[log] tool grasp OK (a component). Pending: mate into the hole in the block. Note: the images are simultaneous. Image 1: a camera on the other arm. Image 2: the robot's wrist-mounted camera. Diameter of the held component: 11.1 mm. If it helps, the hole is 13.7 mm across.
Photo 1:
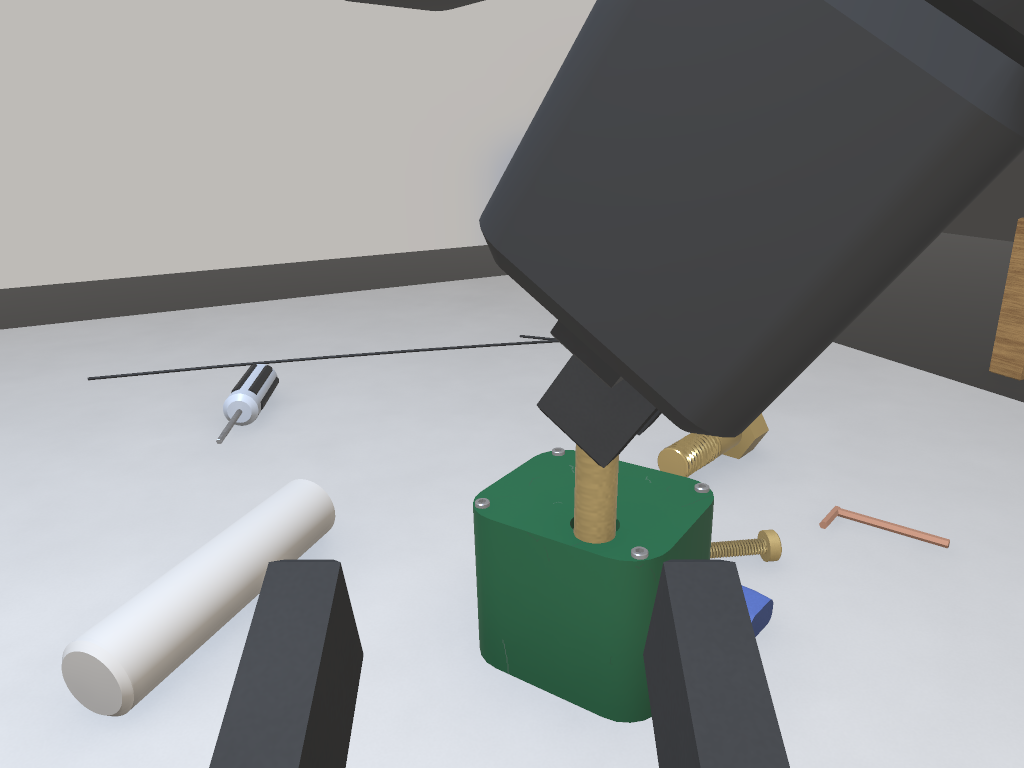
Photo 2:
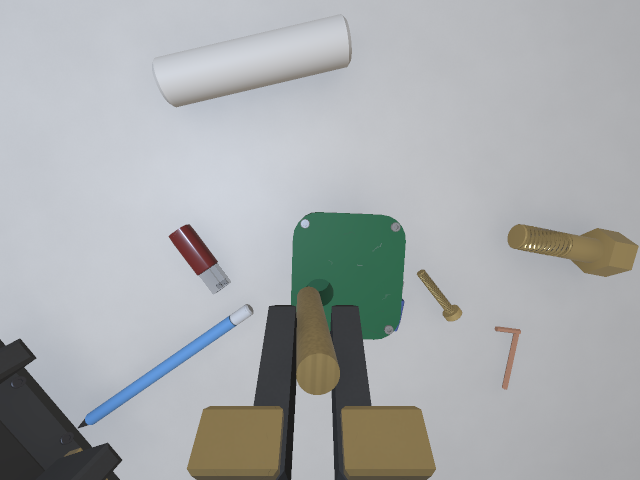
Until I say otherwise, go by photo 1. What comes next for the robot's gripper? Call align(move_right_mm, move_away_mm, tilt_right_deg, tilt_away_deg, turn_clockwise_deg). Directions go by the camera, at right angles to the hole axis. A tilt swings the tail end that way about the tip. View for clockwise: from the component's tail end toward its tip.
align(0.1, 5.6, -1, -2, 0)
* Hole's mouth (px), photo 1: (595, 523)
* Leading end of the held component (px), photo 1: (594, 533)
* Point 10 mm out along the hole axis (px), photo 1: (595, 491)
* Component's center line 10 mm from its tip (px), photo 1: (595, 498)
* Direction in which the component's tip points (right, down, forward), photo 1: [0.00, 0.96, 0.29]
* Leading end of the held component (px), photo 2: (308, 298)
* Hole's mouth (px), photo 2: (319, 292)
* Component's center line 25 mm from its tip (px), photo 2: (311, 317)
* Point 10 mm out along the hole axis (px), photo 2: (320, 299)
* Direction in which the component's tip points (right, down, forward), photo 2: [-0.07, -0.10, 0.99]
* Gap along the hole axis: 0 mm
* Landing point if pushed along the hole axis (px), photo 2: (308, 297)
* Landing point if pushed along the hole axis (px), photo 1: (594, 534)
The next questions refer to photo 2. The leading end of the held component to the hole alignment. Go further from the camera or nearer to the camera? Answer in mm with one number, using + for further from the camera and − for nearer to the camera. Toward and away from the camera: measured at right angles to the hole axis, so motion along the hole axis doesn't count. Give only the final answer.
-2
